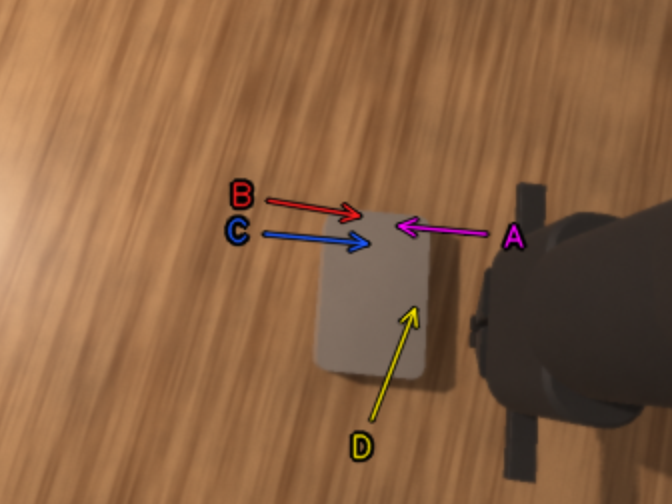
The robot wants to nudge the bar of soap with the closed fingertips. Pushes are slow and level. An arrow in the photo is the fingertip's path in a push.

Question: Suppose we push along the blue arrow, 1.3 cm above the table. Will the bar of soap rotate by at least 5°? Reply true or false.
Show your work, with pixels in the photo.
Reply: The push goes from (264, 234) to (366, 243).
In the photo, it goes mostly right.
The center of mass is at (370, 293).
The push's line passes above the center of mass.
Pushing right, above the center of mass, turns it clockwise.
Answer: true
